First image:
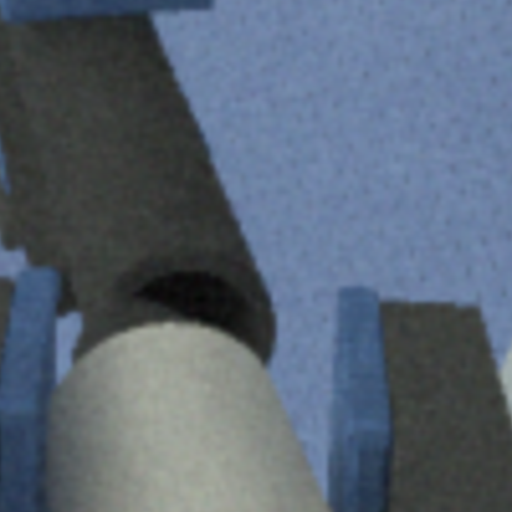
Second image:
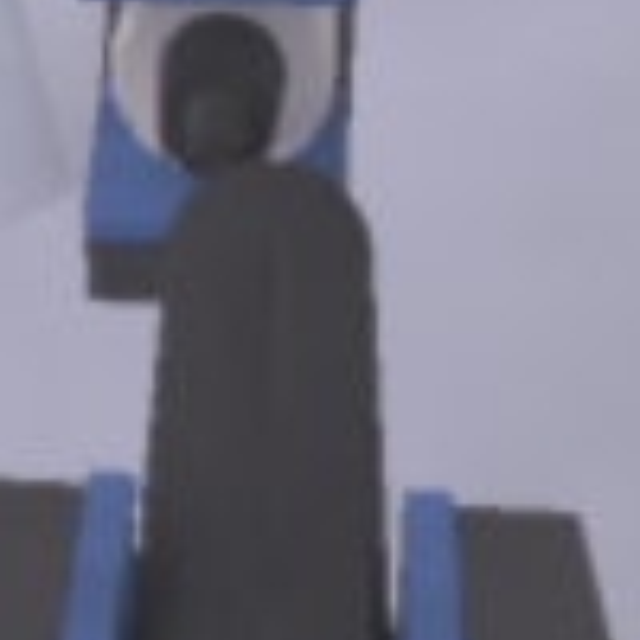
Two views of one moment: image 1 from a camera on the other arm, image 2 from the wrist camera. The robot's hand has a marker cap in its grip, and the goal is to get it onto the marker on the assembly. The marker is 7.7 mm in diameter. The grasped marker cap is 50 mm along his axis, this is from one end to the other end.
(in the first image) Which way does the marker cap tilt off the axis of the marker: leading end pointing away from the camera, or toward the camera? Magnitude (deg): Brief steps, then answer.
Leading end at [184, 338]
30 mm back along its center line: [111, 125]
If it were straight, that would be at [99, 120]
The difference has a component of 8.4 px away from the camera
At about 12.95 px/mm, that's 8.4 / 12.95 = 0.6 mm
Its tail end leans asin(0.6 / 30) = 1° that way, so its leading end points toward the camera
=> toward, 1°
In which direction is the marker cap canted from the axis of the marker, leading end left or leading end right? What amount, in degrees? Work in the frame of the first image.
left, 1°
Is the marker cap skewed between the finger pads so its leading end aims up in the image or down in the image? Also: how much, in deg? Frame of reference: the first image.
up, 1°
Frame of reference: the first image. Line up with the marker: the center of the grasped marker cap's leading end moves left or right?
left
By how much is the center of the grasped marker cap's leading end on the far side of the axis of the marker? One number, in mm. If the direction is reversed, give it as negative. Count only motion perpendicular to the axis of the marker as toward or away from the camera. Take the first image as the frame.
4.6
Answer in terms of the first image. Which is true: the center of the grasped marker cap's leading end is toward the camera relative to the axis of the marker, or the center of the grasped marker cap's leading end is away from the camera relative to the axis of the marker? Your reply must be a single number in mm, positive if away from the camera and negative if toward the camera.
4.6
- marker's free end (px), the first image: [116, 311]
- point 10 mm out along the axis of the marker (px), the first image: [87, 229]
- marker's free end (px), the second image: [213, 157]
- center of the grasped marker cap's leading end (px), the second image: [269, 253]
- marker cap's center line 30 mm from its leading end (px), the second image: [262, 549]
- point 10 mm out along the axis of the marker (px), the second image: [205, 231]
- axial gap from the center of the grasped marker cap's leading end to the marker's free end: 2.0 mm
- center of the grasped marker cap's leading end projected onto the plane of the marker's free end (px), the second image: [270, 238]
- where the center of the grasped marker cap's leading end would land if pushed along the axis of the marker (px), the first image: [191, 357]
